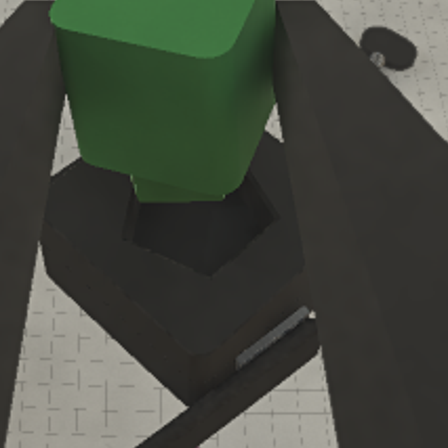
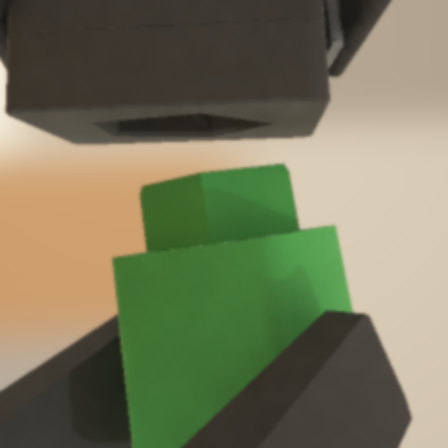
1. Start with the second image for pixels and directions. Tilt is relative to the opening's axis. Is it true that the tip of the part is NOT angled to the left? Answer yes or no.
no
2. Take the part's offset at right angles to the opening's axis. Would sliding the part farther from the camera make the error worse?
Yes
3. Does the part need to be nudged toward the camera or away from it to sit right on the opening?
Toward it
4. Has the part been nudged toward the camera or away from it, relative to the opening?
Away from it
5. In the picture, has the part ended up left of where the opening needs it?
No
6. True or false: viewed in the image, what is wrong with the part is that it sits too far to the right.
True
